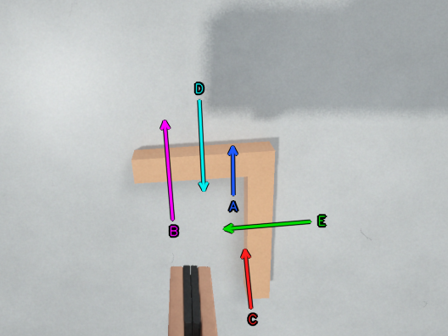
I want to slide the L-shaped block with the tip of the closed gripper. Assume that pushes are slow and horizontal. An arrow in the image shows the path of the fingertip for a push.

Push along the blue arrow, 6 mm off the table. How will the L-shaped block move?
It slides along with almost no turn.
